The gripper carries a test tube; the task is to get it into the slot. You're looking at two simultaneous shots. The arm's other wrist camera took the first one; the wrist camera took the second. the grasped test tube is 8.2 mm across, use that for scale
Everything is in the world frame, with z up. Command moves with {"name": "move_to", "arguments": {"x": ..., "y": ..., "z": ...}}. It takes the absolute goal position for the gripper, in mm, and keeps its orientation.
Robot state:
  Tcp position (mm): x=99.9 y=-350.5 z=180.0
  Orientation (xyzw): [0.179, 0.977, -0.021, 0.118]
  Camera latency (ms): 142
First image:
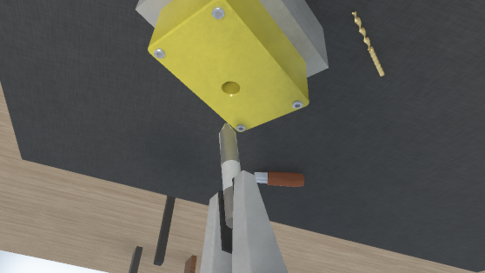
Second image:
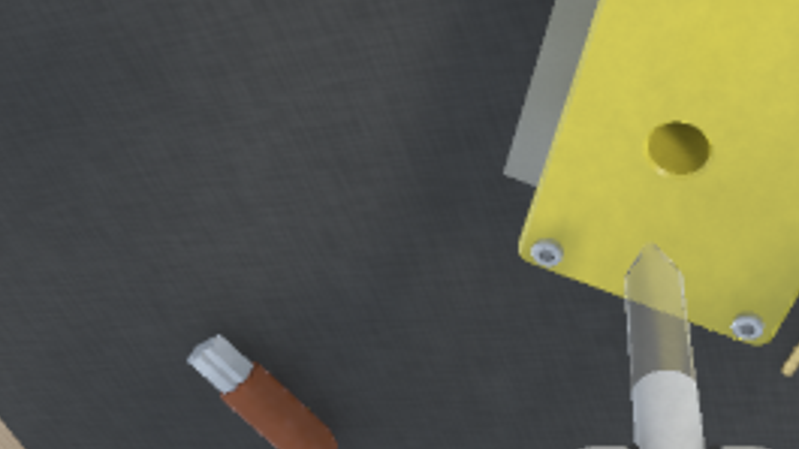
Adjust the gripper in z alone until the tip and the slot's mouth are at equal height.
{"name": "move_to", "arguments": {"x": 99.9, "y": -350.5, "z": 154.3}}
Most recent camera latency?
142 ms
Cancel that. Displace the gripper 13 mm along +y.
{"name": "move_to", "arguments": {"x": 99.9, "y": -337.5, "z": 180.0}}
